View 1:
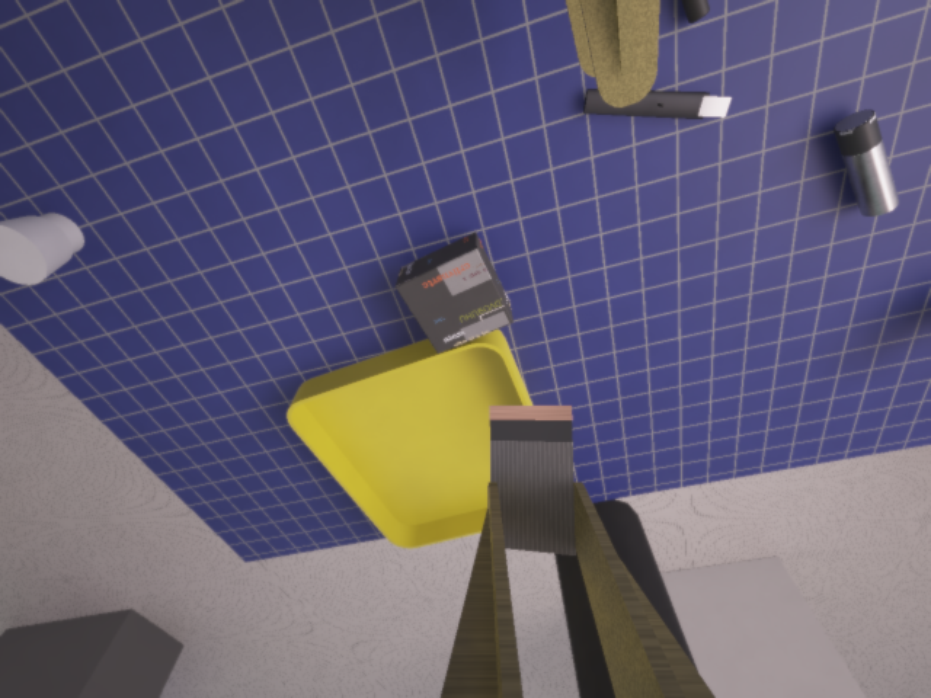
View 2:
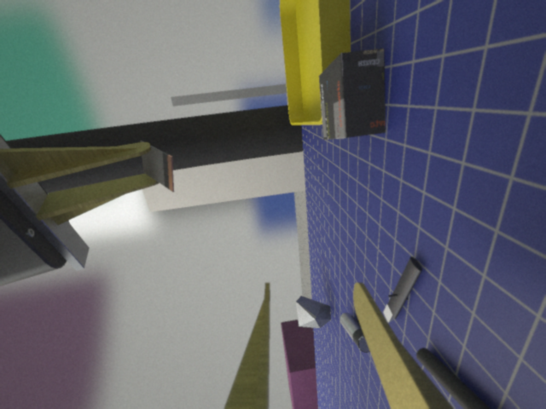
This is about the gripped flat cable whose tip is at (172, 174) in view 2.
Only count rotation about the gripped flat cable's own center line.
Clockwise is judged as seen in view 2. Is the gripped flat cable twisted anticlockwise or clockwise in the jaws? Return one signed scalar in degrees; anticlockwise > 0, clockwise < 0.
-17
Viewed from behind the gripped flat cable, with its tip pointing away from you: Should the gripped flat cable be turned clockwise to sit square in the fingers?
Yes
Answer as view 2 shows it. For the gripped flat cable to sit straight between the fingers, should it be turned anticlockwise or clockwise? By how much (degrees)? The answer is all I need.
Anticlockwise, 17°
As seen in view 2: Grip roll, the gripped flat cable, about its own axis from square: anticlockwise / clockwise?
Clockwise
